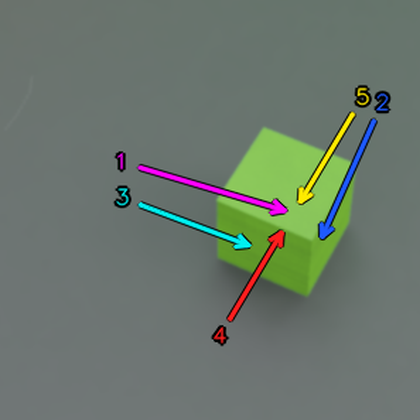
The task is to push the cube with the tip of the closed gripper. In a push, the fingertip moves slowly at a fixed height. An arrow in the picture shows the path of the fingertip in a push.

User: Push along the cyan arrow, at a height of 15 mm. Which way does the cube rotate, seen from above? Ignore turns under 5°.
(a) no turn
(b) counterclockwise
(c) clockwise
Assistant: b
